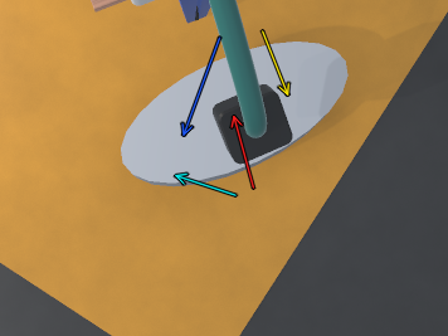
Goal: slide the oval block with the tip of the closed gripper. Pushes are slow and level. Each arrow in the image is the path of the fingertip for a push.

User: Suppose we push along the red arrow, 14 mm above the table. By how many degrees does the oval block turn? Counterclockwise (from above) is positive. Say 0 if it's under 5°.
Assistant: 0
